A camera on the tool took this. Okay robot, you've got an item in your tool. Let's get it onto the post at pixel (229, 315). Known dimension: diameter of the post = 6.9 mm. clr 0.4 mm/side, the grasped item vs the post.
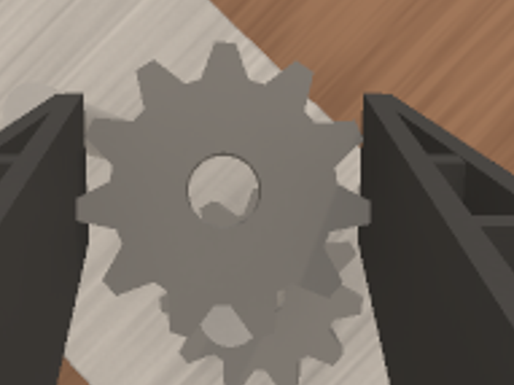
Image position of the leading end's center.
(223, 190)

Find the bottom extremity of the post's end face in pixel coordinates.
(229, 346)

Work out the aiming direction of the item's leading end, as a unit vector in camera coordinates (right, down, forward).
[0.00, 0.08, 1.00]

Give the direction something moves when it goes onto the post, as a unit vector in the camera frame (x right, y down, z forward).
[0.11, 0.10, 0.99]

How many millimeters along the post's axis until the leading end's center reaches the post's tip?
Can't tell exactly from nearly end-on: roughly 0 to 9 mm. A side view would settle it.

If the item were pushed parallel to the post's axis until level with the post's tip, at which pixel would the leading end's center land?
(227, 191)

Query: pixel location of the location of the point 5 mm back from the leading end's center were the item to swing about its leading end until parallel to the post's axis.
(218, 189)

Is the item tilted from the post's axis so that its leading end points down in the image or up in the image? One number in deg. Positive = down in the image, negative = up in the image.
-1.1

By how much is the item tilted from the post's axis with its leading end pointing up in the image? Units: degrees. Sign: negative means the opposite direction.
1.1

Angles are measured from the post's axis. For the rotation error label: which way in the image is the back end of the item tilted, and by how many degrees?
Right, 6.3°

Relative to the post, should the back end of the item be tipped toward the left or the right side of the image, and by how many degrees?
Toward the left side, 6.3 degrees

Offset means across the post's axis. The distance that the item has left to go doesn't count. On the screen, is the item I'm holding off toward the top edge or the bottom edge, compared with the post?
top
